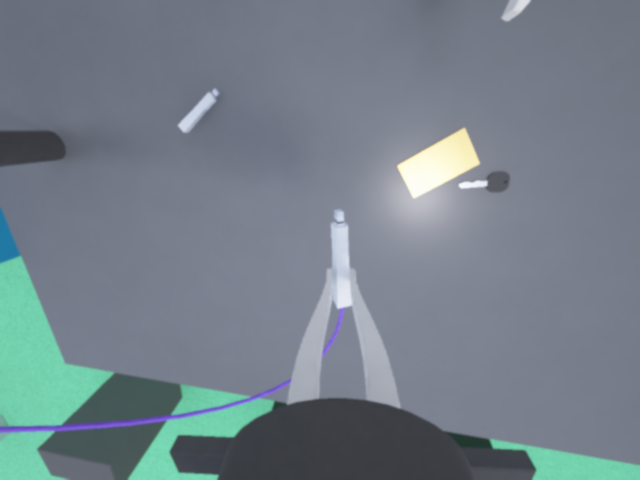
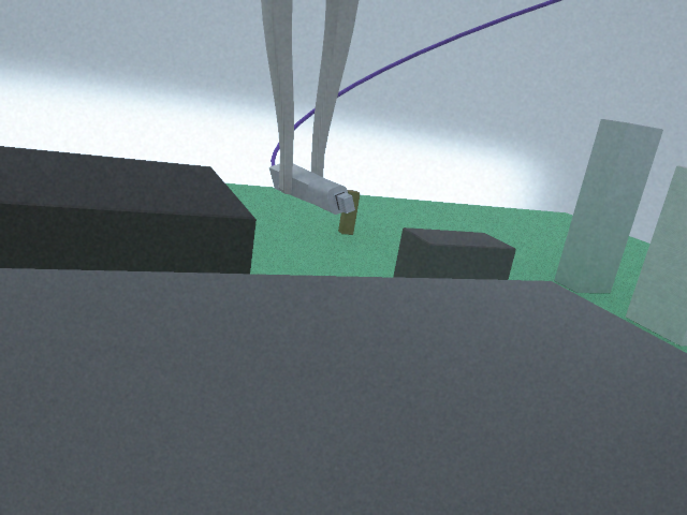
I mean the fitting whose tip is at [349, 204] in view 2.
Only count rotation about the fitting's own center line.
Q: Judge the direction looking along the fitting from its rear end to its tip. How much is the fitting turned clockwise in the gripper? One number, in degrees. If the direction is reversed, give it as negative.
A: 18
